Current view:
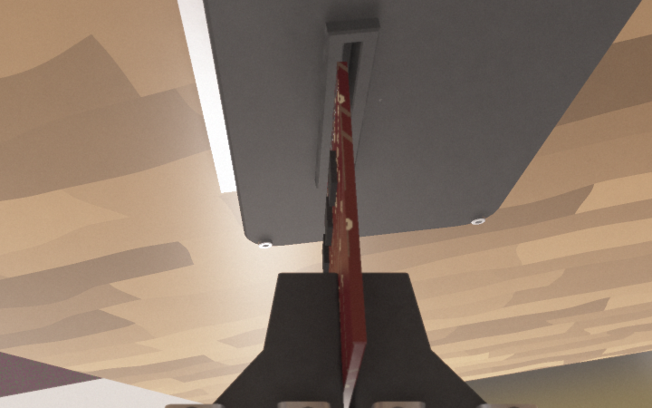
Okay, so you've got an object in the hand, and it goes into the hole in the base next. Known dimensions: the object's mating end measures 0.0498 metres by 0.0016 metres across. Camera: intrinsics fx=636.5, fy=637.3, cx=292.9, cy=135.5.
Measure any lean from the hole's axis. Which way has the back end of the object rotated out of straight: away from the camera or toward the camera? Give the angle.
Toward the camera, 8°
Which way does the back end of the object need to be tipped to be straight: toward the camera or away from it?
The back end needs to be tipped away from the camera.
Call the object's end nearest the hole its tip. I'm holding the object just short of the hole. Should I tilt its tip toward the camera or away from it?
Toward the camera.
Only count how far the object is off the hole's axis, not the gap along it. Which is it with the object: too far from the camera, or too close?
Too close to the camera, 2 mm.
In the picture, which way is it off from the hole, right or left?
left
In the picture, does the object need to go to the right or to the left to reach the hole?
It needs to go to the right.
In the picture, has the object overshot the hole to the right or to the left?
It has overshot to the left.
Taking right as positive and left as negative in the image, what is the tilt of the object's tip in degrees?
6°
